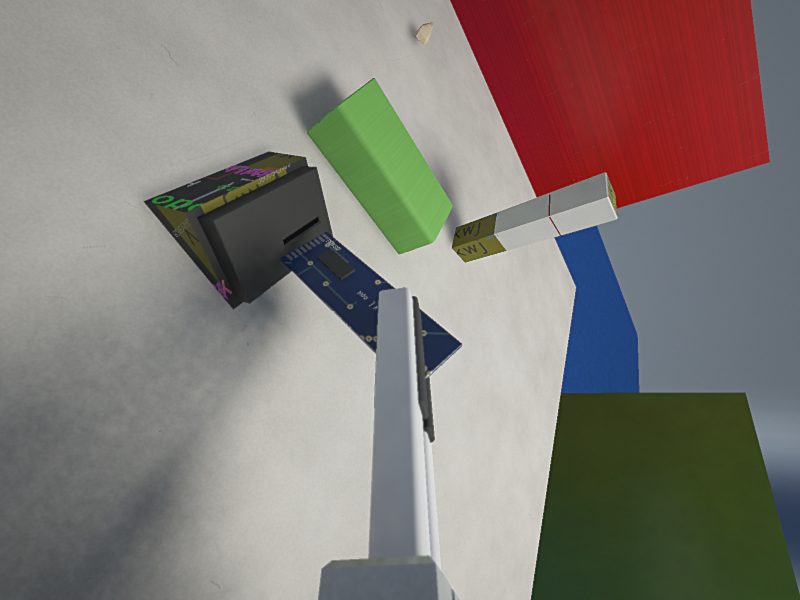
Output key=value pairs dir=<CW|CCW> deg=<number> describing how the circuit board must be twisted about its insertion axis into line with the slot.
dir=CW deg=9
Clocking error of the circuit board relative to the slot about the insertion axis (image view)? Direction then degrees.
CCW 9 deg
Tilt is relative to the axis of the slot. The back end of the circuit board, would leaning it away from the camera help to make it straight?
Yes
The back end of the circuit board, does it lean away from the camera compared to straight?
No
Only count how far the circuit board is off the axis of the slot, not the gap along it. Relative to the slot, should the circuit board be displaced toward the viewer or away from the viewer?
Away from the viewer
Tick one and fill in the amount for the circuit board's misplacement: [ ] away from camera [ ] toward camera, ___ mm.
Toward camera, 4 mm
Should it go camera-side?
No.
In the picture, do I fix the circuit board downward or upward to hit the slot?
Fix it upward in the picture.
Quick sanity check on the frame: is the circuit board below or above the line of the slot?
Below
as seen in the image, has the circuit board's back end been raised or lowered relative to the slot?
it's been lowered.
